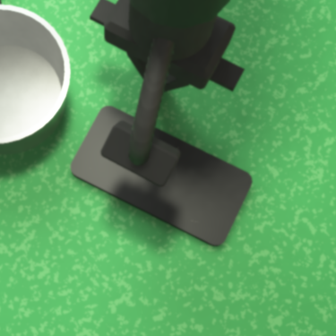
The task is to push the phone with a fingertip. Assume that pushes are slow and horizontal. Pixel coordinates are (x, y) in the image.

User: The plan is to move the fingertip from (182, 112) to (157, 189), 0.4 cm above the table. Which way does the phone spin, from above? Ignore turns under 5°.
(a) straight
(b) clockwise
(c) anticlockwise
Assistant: a
